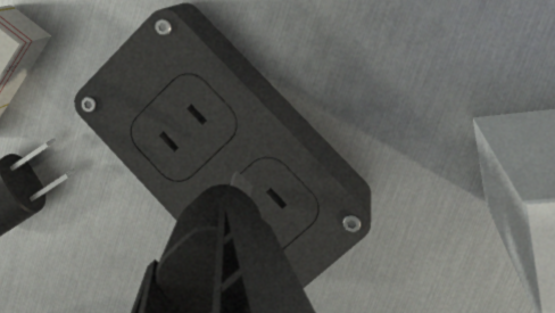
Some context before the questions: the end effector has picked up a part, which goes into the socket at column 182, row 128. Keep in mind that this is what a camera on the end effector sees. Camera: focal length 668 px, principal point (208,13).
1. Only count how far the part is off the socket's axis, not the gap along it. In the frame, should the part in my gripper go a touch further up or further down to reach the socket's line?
up
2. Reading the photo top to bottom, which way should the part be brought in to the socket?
Toward the top
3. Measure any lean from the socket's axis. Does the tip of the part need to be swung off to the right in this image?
Yes.
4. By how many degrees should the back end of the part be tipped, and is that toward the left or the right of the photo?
5°, toward the left.
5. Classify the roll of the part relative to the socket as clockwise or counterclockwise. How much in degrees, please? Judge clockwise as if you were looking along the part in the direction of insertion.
0 degrees
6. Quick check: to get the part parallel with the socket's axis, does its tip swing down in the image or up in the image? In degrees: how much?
down, 4 degrees
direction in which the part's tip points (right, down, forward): [0.16, -0.17, 0.97]
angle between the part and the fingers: 13 degrees
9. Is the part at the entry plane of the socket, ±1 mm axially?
no
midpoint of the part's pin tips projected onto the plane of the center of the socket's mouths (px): (235,180)
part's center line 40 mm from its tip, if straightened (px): (190,256)
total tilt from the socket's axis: 6 degrees
